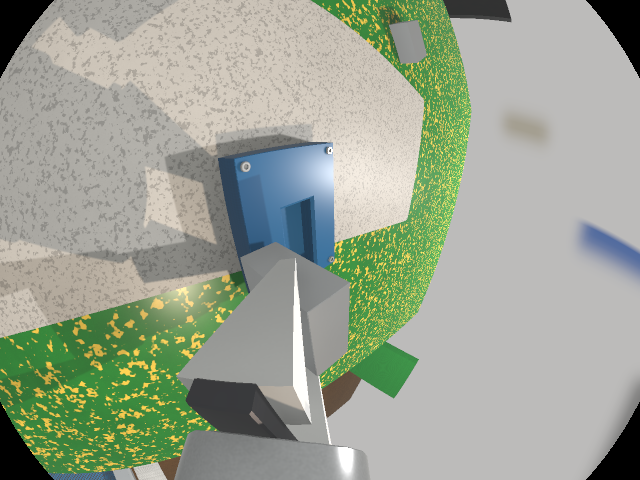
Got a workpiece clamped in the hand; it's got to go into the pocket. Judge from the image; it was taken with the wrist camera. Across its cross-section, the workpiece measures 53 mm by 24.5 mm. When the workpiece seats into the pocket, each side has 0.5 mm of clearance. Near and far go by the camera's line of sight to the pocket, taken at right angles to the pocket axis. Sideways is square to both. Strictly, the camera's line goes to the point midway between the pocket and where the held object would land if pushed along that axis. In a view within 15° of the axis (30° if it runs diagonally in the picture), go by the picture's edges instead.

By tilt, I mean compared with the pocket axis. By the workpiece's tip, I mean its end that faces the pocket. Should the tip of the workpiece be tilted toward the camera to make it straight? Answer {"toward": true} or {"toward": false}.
{"toward": true}
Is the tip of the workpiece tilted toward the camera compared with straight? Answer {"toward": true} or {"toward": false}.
{"toward": false}
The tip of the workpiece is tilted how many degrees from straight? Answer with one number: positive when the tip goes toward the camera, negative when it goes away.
-4°
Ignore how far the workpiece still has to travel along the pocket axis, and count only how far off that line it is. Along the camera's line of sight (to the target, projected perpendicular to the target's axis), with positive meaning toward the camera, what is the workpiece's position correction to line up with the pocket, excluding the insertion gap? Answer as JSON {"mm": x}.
{"mm": -11.7}
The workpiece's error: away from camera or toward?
Toward the camera.
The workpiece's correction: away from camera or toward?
Away from the camera.
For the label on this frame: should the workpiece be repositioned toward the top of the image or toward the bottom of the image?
Top
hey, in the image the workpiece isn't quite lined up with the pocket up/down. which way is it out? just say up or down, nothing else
down
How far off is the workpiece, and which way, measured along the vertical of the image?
37.8 mm toward the bottom
